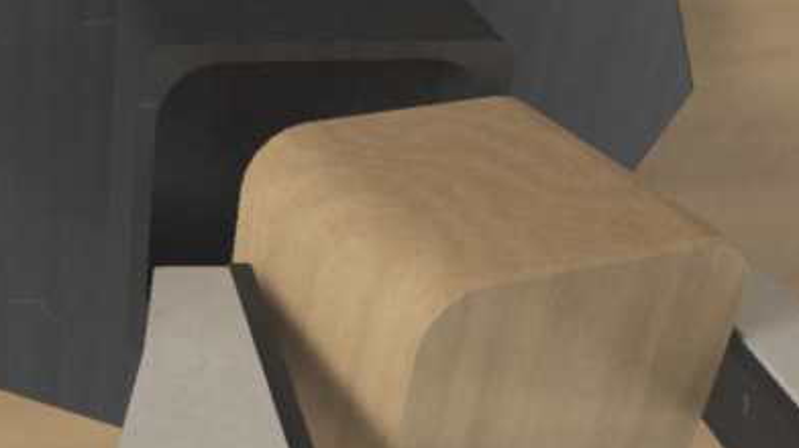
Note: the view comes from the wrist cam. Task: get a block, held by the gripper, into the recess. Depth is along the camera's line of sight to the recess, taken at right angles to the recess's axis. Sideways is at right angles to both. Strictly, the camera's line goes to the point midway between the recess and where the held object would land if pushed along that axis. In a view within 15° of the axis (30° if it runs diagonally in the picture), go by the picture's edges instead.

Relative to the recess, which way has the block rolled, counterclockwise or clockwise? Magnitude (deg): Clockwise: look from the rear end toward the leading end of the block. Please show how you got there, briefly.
Across its leading end, its midline runs from [350, 380] to [399, 107]
Matched to the recess, that would run from [352, 379] to [397, 107]
So it's rolled about 1° clockwise
Final answer: Clockwise, 1°

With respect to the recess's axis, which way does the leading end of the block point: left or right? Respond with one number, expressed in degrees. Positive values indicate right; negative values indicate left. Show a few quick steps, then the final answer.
Leading end at [373, 252]
20 mm back along its center line: [550, 416]
If it were straight, that would be at [458, 423]
The difference has a component of 87.9 px right
At about 17.44 px/mm, that's 87.9 / 17.44 = 5.0 mm
Its rear end leans asin(5.0 / 20) = 14° that way, so its leading end points left
Final answer: -14

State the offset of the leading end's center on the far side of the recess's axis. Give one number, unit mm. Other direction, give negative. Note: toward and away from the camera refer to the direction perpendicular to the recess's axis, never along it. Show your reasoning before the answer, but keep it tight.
Leading end at [373, 252], recess at [309, 207]
Gap along the axis ≈ 4.4 mm
Pushed straight in, it lands at [358, 222]
Its miss has a component of 32.9 px to the far side
Scale that way ≈ 11.28 px/mm
Offset = 32.9 / 11.28 = 2.9 mm
Final answer: 2.9

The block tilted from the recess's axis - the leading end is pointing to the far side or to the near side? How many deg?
Near side, 9°
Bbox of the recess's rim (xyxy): [143, 57, 497, 340]
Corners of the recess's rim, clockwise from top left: [159, 63], [497, 57], [442, 336], [143, 340]
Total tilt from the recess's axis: 17°
